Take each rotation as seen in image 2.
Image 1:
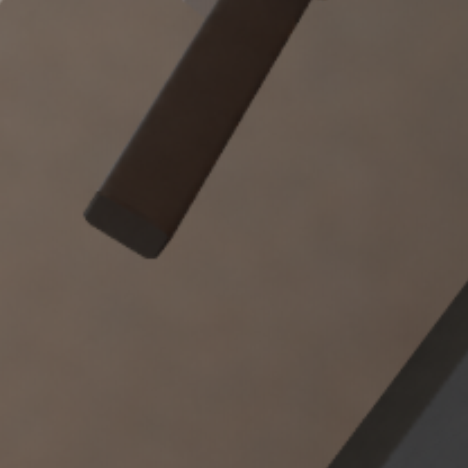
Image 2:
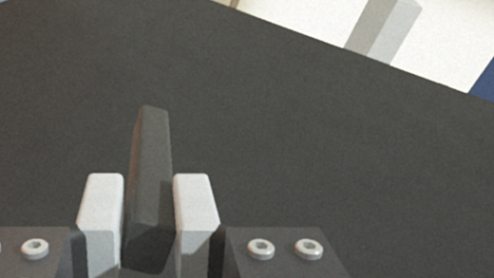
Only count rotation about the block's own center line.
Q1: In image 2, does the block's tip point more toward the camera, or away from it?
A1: Away

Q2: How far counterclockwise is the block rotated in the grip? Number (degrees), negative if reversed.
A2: -16

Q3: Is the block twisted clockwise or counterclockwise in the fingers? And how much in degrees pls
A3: Clockwise, 16°
